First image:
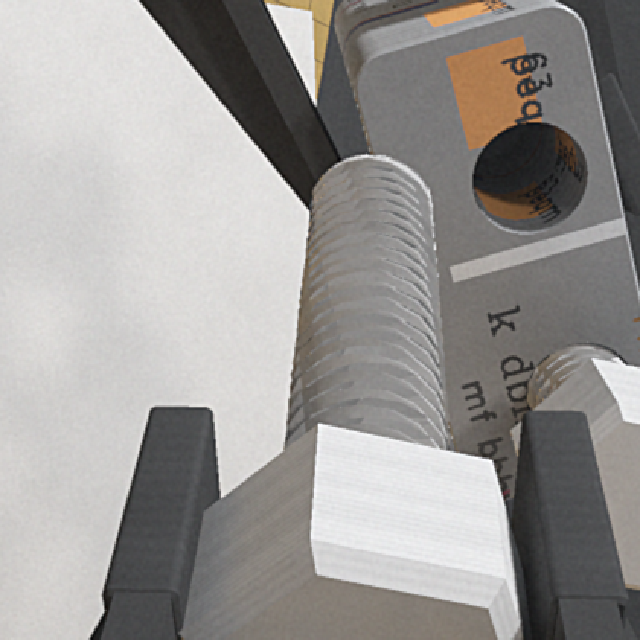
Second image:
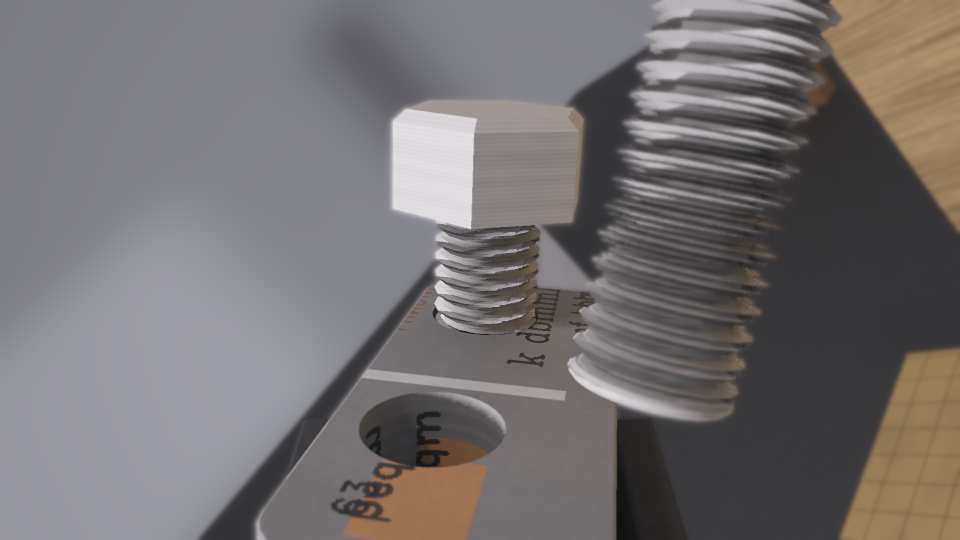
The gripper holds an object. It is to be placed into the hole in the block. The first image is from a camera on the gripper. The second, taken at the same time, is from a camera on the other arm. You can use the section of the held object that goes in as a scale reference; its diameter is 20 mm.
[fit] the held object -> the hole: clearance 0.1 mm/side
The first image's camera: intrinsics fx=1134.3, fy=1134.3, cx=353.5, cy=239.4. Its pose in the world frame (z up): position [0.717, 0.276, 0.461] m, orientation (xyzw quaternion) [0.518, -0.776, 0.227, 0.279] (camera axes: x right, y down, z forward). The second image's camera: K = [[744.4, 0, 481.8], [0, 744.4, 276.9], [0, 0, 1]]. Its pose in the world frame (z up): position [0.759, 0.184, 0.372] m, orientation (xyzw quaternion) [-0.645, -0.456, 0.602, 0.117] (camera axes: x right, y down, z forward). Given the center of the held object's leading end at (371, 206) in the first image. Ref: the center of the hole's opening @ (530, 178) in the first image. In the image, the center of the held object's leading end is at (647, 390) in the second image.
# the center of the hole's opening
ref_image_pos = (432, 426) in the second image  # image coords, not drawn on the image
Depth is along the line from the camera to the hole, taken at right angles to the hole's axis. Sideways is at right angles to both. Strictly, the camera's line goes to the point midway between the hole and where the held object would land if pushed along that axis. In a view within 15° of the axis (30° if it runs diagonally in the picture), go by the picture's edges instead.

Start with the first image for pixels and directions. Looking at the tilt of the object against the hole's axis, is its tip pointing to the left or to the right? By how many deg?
10° right
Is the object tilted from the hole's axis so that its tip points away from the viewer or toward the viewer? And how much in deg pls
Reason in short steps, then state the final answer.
Tip at (371, 206)
50 mm back along its center line: (367, 412)
If it were straight, that would be at (403, 333)
The difference has a component of 60.8 px away from the viewer
At about 7.5 px/mm, that's 60.8 / 7.5 = 8.1 mm
Its back end leans asin(8.1 / 50) = 9° that way, so its tip points toward the viewer
Final answer: 9° toward
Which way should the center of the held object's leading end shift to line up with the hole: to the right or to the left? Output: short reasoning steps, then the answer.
Tip at (371, 206), hole at (530, 178)
Gap along the axis ≈ 12.7 mm
Pushed straight in, it lands at (365, 183)
Its miss has a component of 149.5 px to the left
Scale that way ≈ 5.85 px/mm
Offset = 149.5 / 5.85 = 25.6 mm
Final answer: right
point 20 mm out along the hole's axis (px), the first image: (557, 214)
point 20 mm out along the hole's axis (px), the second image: (434, 289)
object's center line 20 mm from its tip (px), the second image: (689, 223)
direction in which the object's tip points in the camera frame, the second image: [-0.20, 0.97, 0.16]
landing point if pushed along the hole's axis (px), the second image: (636, 482)
